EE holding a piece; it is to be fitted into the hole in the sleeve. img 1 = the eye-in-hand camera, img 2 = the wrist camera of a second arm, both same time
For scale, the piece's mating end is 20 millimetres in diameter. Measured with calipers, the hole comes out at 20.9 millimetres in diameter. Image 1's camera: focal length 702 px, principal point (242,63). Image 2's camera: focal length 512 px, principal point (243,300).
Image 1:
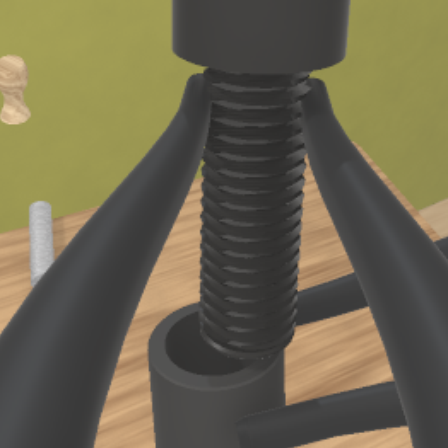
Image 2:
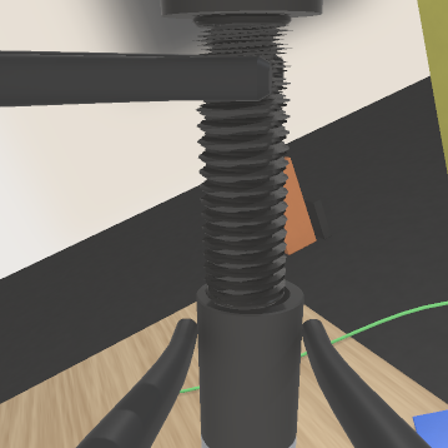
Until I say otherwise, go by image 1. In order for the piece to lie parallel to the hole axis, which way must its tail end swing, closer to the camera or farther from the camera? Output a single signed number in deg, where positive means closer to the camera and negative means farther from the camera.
-1
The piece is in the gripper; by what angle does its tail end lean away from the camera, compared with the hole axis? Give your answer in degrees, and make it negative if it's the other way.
-1
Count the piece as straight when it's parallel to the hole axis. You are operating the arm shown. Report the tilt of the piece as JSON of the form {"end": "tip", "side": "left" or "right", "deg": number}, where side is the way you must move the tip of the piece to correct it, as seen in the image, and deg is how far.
{"end": "tip", "side": "right", "deg": 4}
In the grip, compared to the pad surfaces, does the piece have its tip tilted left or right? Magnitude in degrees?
0°
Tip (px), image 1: (246,328)
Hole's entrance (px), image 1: (215,339)
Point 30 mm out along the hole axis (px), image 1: (209,208)
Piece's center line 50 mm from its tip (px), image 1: (256,97)
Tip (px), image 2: (245,292)
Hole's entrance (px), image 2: (250,292)
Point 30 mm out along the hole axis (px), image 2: (251,174)
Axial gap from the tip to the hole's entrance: 3 mm
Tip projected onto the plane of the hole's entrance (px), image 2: (245,302)
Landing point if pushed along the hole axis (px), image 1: (247,339)
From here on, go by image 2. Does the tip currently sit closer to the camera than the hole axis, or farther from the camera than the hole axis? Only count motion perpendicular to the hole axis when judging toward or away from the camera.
Closer
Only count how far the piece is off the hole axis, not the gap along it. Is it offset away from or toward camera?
Toward
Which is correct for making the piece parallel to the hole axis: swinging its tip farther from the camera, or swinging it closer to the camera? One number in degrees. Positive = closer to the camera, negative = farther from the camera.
4
